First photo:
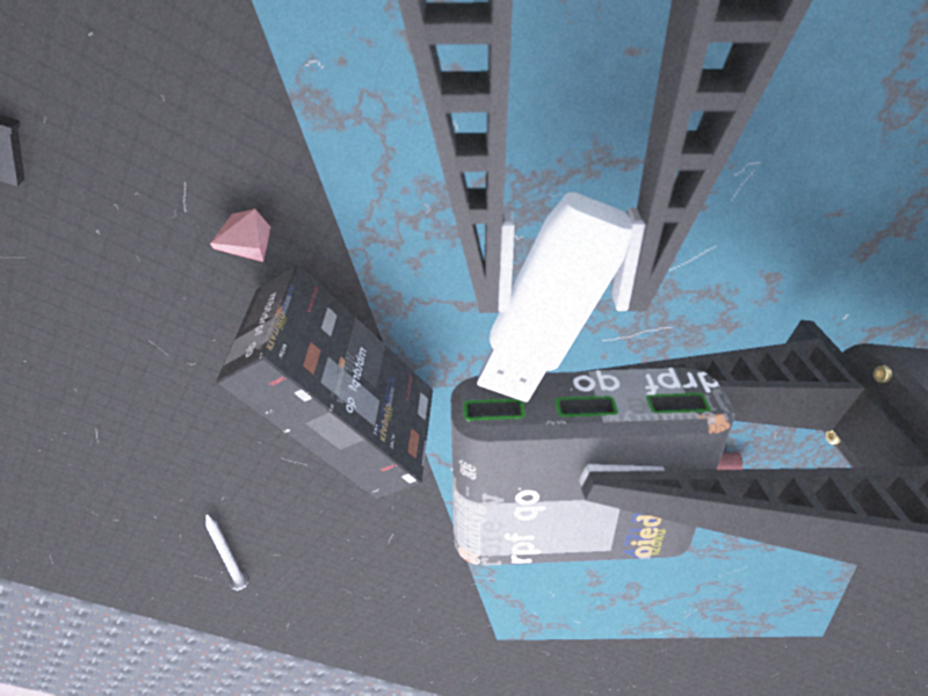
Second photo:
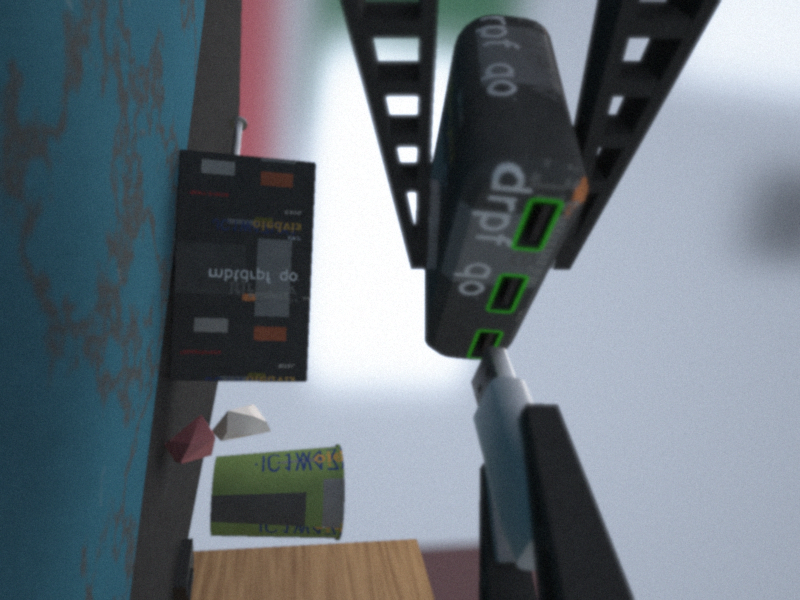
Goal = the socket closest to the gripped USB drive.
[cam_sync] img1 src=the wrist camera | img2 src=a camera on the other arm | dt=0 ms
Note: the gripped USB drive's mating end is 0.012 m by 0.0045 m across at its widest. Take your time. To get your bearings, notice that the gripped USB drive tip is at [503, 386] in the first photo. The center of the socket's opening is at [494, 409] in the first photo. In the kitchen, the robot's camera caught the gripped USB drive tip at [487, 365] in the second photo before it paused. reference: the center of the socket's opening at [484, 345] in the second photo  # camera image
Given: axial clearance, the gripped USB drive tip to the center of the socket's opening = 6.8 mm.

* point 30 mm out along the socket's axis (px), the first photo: [497, 301]
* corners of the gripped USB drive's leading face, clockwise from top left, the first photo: [479, 371], [528, 388], [527, 402], [477, 384]
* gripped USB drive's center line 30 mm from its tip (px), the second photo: [519, 467]
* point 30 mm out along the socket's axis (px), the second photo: [493, 463]
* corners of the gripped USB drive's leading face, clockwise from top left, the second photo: [487, 344], [504, 347], [487, 384], [470, 382]
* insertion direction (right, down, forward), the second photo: [0.02, -0.81, 0.59]
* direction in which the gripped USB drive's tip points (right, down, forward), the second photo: [-0.09, -0.57, 0.82]
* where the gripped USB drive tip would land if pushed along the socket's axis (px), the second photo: [485, 341]
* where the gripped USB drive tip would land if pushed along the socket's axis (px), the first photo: [502, 408]

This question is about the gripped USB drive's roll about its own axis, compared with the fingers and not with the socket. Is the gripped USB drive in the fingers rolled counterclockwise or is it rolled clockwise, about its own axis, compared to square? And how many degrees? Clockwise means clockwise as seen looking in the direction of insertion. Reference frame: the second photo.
clockwise, 9 degrees

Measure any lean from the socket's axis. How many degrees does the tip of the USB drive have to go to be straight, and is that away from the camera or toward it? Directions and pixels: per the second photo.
18°, toward the camera

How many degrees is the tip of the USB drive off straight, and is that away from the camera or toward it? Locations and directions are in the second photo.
18°, away from the camera

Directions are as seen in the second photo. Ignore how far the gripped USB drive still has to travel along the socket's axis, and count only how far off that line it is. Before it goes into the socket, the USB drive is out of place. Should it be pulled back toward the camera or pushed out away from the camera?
Pushed out

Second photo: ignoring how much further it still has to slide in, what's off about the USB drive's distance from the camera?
it's too close

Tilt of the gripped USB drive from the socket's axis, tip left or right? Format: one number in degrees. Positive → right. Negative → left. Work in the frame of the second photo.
-9

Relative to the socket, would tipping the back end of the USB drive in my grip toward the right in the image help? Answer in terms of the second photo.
No

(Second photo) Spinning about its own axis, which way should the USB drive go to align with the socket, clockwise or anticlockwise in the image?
It should go anticlockwise.

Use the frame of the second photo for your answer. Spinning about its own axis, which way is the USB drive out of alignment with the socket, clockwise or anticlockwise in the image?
It's out clockwise.

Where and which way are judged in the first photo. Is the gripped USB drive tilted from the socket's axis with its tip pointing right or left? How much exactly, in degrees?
left, 20 degrees

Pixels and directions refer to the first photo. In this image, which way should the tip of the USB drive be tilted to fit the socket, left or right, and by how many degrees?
Right, 20 degrees
